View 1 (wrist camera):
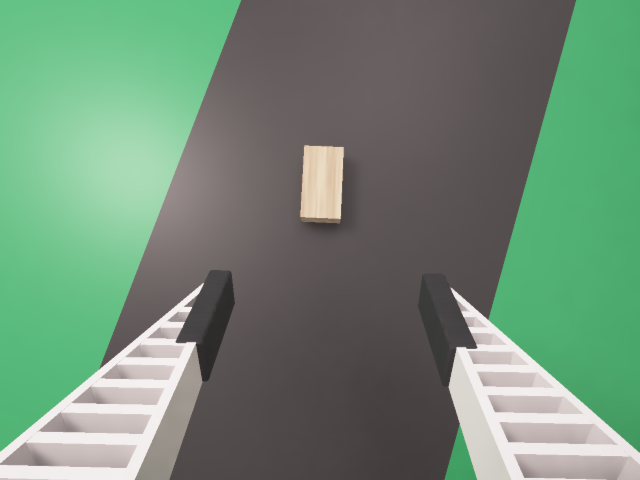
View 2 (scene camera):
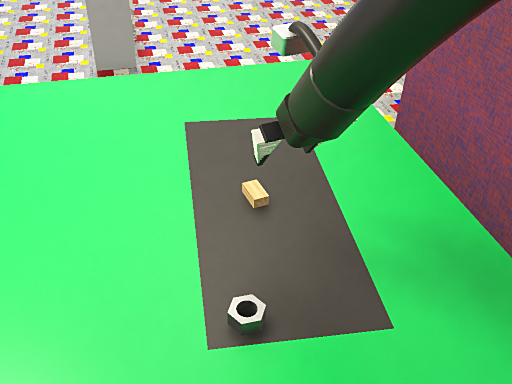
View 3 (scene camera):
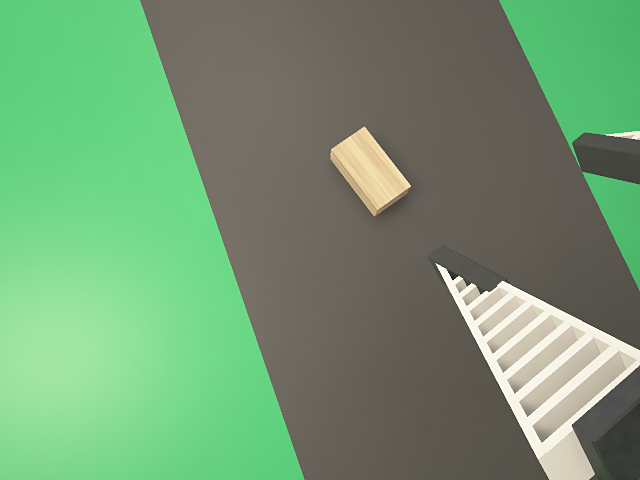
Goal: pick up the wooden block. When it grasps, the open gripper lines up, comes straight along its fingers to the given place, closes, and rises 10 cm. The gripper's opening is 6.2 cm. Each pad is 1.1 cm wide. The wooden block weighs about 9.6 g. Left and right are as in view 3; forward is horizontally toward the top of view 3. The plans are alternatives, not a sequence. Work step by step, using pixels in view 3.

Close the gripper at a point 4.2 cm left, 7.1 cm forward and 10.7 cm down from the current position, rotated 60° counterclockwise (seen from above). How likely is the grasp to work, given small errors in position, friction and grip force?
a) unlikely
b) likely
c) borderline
Open fingertips: (359, 86) and (376, 186)
Their height above the table: 0.7 cm
Way in: a finger hits the wooden block at (402, 189).
Answer: a

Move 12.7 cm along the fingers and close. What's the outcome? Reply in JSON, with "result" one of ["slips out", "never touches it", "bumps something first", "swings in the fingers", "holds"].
Open fingertips: (322, 187) and (406, 124)
Their height above the table: 1.1 cm
Way in: clear.
The fingers overlap it by 1.0 cm from their tips.
Width at the pads: 2.3 cm
Once gripped, the pads press on it head-on.
Weight: about 9.6 g
Center of mass: (369, 172)
The pads can hold that.
Answer: {"result": "holds"}
